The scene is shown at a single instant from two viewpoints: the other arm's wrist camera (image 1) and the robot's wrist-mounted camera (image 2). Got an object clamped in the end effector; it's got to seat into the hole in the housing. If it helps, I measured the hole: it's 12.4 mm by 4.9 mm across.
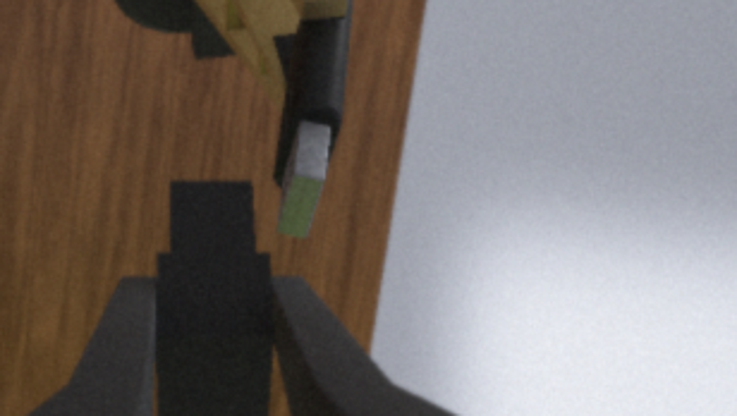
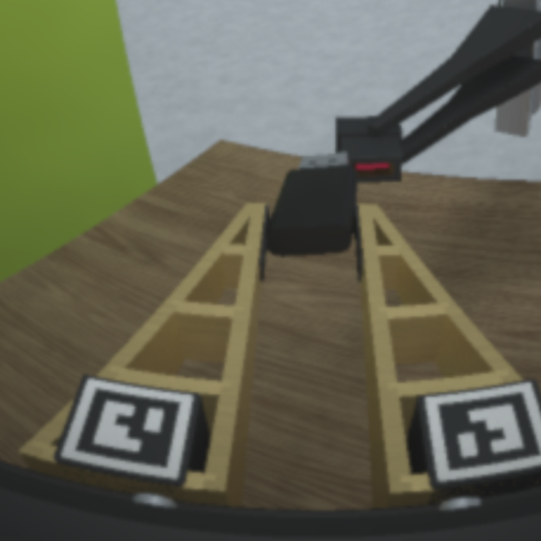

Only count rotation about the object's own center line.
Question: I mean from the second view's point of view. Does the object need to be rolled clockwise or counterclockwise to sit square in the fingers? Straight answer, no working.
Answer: Clockwise
